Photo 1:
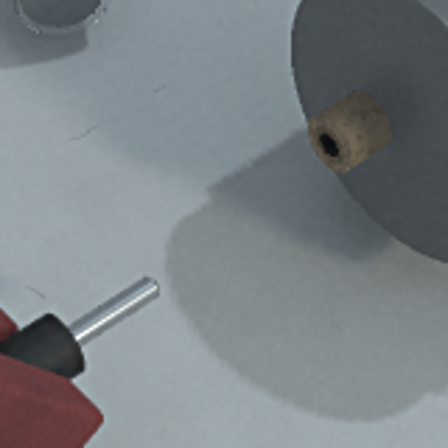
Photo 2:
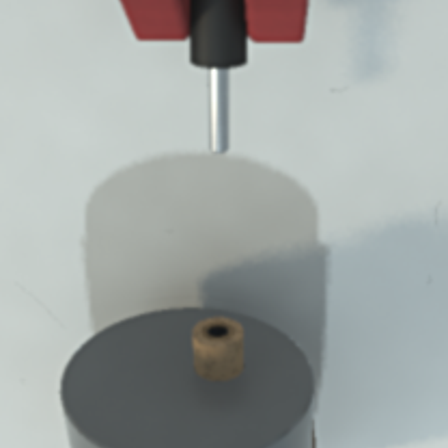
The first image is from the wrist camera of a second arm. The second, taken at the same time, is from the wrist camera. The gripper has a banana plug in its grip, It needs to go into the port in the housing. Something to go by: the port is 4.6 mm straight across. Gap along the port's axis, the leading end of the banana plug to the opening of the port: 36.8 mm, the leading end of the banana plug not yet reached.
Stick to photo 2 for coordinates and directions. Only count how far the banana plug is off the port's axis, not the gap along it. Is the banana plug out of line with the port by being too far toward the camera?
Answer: No
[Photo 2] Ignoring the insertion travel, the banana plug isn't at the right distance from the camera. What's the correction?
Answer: Bring it closer to the camera.
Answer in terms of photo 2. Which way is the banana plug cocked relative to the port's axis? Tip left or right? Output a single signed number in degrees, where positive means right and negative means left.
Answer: 0
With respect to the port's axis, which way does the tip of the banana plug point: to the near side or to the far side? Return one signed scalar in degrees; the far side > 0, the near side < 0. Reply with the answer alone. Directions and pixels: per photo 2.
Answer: 0
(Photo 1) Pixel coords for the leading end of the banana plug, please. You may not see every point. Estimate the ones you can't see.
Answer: (154, 285)
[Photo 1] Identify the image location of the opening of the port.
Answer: (329, 144)
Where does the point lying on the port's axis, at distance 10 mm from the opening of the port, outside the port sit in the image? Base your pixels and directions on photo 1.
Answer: (283, 174)
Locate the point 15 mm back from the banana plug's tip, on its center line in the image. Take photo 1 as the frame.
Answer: (79, 333)
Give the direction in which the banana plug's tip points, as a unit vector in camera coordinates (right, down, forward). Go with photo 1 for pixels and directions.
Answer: [0.77, -0.49, 0.40]
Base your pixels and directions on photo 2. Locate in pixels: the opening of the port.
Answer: (217, 331)
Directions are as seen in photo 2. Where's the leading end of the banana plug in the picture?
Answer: (219, 151)
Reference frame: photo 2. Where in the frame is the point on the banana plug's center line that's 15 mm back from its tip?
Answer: (218, 76)
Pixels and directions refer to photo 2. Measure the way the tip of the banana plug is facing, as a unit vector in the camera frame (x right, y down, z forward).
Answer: [-0.03, 0.94, 0.35]
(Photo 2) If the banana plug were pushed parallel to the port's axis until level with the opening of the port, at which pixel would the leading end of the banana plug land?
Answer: (222, 310)
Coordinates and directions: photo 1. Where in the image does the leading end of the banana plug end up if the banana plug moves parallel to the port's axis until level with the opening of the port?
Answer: (324, 175)
